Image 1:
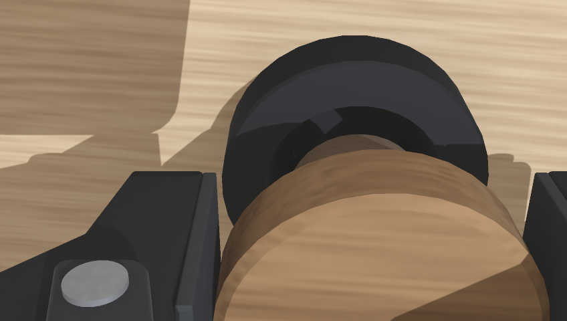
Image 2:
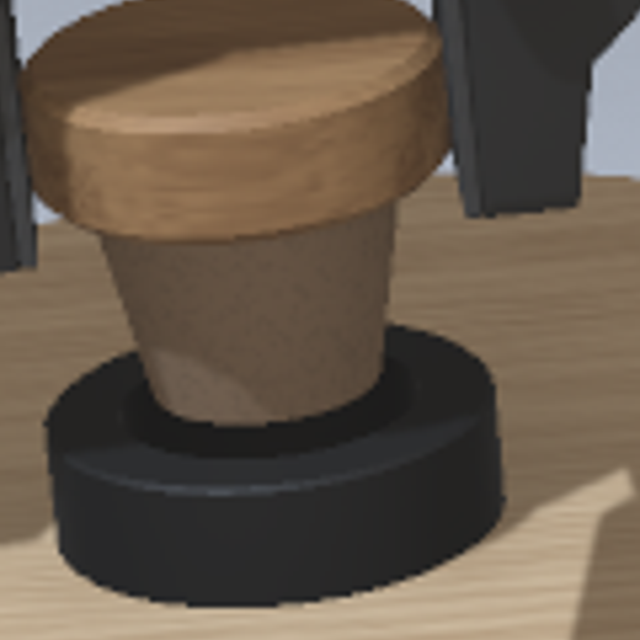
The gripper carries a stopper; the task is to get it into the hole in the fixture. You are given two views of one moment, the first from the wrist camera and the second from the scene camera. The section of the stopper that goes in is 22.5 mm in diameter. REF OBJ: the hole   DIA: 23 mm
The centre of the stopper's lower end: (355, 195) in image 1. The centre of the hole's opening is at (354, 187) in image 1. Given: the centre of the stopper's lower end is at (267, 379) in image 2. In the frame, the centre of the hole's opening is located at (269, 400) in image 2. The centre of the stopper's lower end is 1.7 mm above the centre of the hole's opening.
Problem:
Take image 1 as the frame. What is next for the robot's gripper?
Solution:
It's lined up and straight, so guide it straight in.
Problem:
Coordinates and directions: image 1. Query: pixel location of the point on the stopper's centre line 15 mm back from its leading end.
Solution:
(367, 267)
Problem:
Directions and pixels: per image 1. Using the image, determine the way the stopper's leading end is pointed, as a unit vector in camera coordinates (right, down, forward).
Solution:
[0.00, -0.47, 0.88]
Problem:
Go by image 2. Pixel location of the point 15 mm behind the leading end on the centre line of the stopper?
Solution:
(245, 194)
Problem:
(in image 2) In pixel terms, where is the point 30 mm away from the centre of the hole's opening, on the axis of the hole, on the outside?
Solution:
(229, 26)
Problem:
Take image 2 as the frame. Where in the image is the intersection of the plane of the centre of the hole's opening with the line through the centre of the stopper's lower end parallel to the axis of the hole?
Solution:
(269, 399)
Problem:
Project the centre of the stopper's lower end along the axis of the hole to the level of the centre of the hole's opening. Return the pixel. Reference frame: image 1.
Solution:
(354, 188)
